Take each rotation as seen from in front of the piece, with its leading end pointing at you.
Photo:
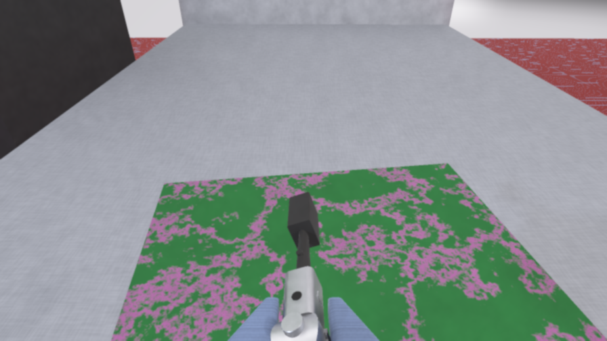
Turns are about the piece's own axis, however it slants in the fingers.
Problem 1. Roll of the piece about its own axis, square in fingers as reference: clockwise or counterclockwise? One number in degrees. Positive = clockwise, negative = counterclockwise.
20
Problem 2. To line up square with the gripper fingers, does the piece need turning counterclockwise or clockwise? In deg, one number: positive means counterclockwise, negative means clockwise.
20
